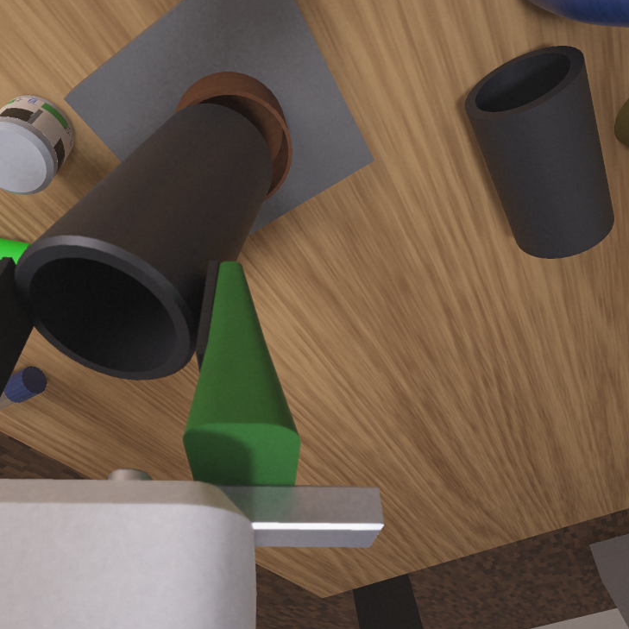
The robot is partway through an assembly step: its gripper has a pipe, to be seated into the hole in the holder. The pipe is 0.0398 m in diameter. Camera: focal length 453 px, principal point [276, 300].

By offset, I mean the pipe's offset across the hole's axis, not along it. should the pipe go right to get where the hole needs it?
yes
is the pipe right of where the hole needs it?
no
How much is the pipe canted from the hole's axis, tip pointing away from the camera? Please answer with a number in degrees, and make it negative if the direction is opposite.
-1.4
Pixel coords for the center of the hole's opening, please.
[231, 155]
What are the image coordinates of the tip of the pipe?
[214, 164]
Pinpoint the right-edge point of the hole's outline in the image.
[288, 157]
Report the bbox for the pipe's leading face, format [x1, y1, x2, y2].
[158, 103, 272, 217]
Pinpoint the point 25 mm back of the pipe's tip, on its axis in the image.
[189, 200]
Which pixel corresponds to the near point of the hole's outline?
[232, 94]
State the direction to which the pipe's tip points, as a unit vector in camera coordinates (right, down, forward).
[0.20, -0.64, 0.75]
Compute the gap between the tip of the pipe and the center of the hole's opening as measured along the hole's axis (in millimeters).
8.6
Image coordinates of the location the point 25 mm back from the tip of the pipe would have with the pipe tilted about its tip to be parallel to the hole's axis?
[213, 200]
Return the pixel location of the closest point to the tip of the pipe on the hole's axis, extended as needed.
[231, 165]
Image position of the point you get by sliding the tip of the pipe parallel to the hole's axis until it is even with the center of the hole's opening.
[215, 154]
